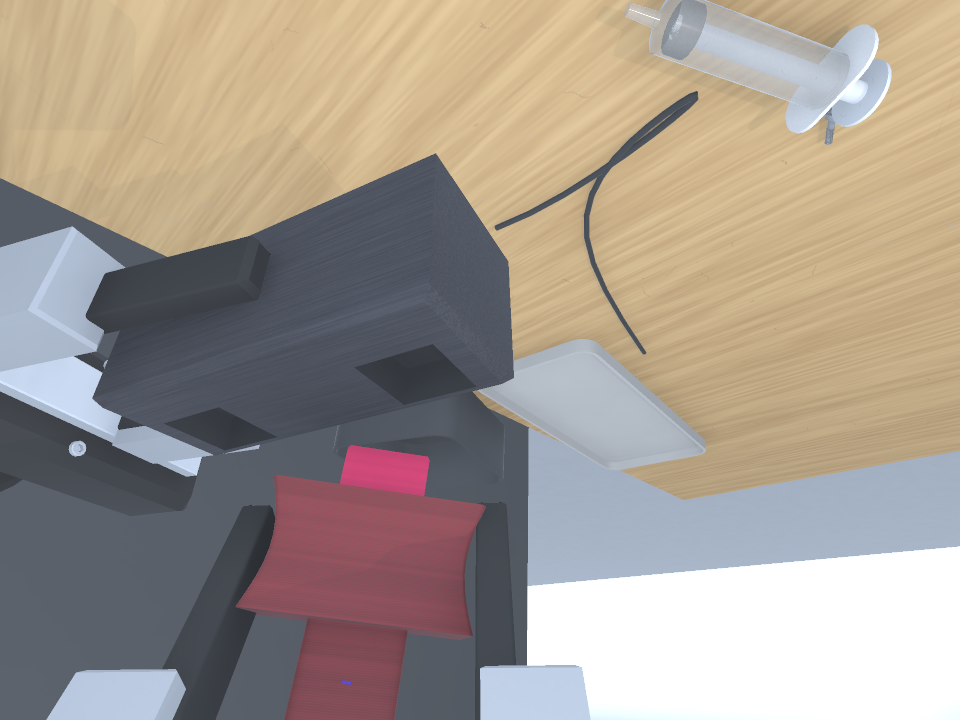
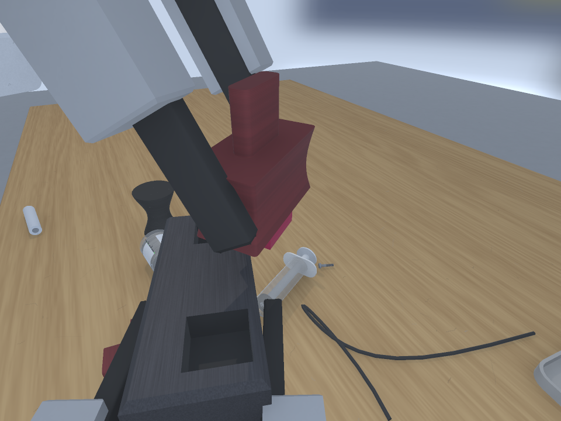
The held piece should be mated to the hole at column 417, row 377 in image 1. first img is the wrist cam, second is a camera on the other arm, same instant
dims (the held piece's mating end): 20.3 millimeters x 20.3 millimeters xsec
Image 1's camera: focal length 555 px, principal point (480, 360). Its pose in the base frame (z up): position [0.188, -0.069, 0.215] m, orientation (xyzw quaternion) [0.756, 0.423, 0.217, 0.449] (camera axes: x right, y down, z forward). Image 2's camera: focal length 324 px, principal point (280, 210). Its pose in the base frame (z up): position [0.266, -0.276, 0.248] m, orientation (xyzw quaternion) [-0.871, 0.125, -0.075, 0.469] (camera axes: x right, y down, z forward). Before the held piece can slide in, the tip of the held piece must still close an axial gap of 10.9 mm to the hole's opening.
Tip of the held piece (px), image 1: (389, 462)
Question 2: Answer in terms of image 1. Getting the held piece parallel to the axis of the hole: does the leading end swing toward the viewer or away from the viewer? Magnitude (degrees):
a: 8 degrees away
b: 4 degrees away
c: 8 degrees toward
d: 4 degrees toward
b
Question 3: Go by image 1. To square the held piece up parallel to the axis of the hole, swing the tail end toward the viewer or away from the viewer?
Toward
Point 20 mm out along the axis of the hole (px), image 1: (412, 457)
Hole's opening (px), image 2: (216, 229)
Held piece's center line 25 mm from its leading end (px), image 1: (370, 561)
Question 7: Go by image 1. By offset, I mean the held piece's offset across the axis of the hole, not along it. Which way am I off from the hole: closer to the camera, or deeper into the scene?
Deeper into the scene.
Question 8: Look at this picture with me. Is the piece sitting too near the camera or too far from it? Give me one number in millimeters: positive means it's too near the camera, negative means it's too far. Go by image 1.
-27.1 mm
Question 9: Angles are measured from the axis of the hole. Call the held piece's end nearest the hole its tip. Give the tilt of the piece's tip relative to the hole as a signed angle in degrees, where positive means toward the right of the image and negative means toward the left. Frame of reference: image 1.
+6°
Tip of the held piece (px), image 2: (260, 228)
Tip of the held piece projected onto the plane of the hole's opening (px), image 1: (392, 425)
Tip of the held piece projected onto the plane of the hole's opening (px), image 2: (261, 249)
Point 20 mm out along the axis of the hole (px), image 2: (212, 192)
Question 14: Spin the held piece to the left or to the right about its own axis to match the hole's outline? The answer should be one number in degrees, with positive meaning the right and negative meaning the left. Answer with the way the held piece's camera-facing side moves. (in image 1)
-36
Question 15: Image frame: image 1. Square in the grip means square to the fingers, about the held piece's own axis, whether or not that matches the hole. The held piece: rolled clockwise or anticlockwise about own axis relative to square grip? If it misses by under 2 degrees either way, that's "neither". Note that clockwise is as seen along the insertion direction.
Clockwise
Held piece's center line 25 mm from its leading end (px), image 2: (258, 177)
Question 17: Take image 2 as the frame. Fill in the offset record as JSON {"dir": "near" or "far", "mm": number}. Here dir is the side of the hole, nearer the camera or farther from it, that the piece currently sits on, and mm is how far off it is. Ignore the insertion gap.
{"dir": "near", "mm": 19.7}
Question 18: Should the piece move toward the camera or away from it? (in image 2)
away
